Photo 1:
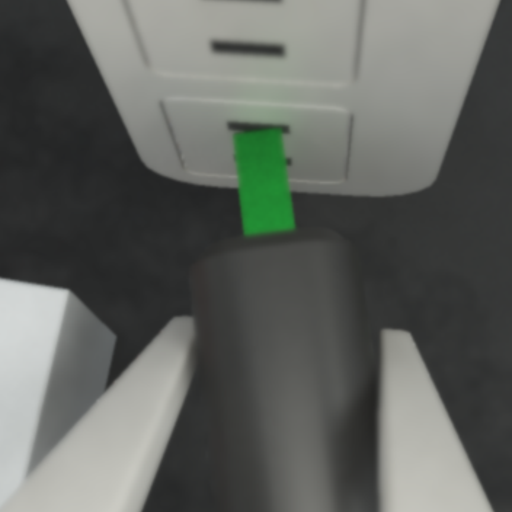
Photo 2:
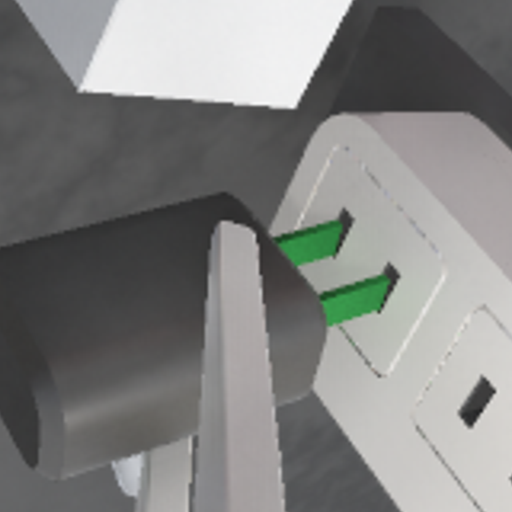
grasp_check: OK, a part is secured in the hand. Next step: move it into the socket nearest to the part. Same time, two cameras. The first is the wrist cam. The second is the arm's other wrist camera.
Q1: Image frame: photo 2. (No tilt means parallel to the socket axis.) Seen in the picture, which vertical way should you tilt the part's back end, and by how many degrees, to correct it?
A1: Up, 8°
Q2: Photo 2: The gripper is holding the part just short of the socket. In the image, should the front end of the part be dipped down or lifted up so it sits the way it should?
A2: down
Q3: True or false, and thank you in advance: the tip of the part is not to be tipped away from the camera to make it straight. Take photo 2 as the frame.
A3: False
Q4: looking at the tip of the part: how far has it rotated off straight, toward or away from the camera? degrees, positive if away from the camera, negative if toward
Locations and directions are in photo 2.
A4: -8°
